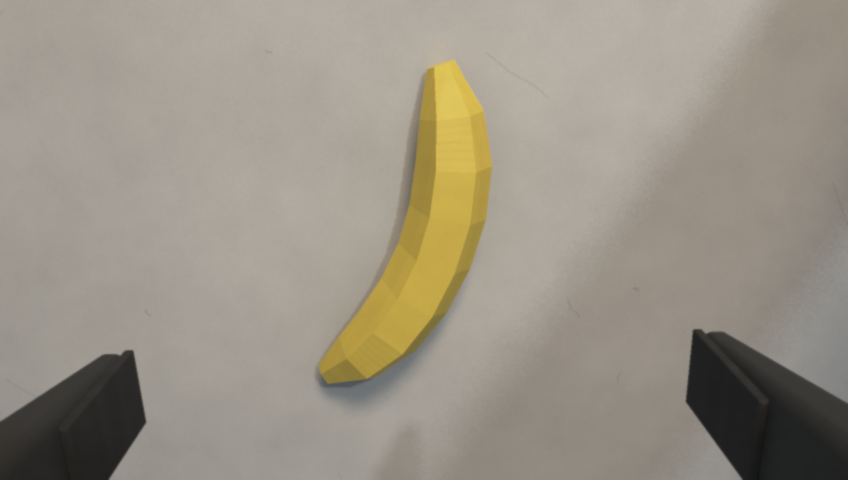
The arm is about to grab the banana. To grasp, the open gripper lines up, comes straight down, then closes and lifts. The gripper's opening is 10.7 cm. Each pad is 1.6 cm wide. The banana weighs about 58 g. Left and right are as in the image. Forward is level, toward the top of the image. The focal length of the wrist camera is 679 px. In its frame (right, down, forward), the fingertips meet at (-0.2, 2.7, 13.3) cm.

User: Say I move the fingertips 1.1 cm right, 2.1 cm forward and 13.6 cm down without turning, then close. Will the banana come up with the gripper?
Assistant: Yes
